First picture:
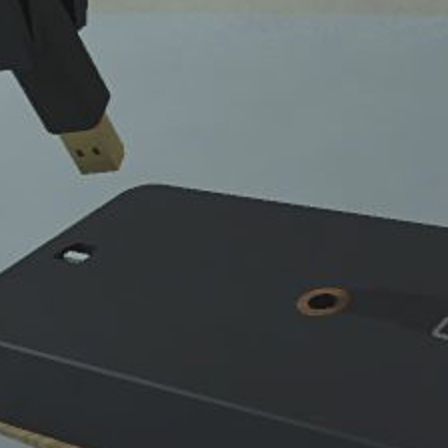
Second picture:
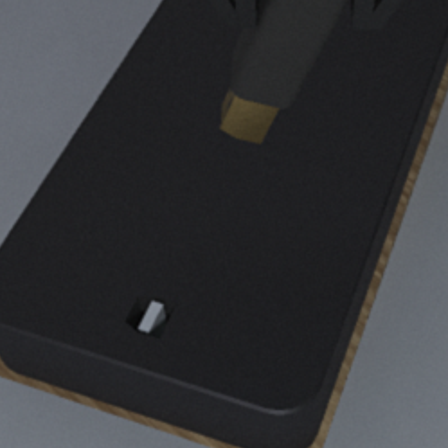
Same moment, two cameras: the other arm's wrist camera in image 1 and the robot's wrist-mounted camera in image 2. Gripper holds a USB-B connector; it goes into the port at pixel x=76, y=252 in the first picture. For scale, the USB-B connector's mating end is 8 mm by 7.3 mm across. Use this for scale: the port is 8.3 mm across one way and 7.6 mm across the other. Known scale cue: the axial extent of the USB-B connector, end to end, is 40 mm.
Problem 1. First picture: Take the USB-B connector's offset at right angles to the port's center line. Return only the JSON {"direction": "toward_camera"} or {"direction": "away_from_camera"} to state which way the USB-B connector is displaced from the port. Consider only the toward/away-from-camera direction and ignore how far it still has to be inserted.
{"direction": "toward_camera"}

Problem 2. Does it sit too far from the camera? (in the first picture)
No.

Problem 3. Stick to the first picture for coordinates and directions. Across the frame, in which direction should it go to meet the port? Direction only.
left

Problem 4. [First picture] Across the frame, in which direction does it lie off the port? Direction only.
right

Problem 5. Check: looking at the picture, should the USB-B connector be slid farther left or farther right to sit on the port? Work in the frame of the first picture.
Farther left

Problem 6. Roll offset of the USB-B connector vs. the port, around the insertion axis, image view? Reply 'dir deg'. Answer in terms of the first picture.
ccw 18

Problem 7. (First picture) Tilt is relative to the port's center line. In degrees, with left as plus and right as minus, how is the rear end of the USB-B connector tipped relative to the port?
+13°

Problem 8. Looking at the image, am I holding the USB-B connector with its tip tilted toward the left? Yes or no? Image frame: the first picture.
No

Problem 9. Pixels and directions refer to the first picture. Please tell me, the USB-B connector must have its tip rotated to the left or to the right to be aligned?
To the left.

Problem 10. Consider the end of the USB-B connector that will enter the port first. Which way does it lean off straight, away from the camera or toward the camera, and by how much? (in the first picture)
Away from the camera, 14°

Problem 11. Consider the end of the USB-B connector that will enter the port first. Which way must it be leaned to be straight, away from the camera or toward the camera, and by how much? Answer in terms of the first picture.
Toward the camera, 14°
